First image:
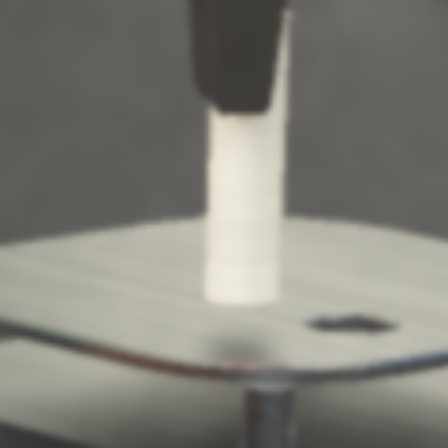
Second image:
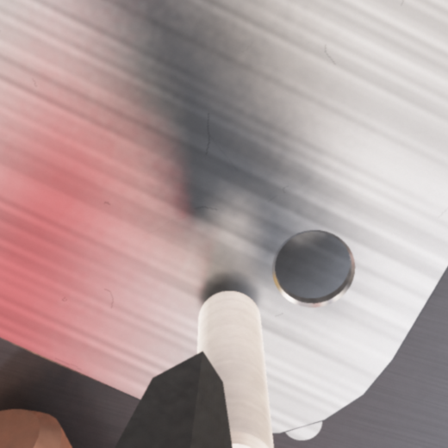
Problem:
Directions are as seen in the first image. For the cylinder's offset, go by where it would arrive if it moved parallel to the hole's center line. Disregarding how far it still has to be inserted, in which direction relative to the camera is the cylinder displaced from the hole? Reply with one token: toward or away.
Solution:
toward
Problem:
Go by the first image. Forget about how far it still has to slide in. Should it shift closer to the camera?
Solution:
No
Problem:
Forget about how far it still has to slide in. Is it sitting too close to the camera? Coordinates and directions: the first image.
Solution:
Yes
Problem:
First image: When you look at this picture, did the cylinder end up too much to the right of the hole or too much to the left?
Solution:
left
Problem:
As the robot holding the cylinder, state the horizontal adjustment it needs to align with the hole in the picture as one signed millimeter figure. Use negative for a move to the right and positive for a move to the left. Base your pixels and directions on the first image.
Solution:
-11 mm
